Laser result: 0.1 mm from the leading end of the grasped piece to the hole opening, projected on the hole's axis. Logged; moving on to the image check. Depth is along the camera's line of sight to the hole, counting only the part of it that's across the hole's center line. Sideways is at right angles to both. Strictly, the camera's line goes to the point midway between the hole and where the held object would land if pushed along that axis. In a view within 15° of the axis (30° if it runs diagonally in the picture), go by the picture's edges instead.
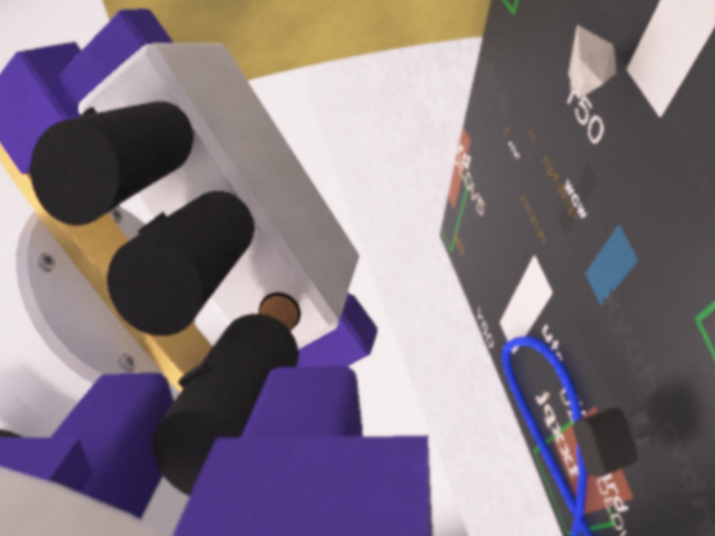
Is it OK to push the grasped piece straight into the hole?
Yes. It's lined up and straight, so guide it straight in.
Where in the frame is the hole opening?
[279, 312]
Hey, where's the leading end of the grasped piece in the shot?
[279, 312]
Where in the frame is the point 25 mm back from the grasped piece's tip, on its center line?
[250, 368]
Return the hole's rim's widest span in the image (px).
43 px
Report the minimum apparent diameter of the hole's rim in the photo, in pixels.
38 px
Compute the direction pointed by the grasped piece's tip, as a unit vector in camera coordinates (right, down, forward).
[-0.02, -0.51, 0.86]
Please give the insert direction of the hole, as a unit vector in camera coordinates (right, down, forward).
[-0.02, -0.51, 0.86]
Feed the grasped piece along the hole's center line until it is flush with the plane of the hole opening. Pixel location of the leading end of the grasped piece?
[279, 312]
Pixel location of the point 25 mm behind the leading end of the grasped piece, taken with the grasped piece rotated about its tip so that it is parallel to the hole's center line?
[250, 368]
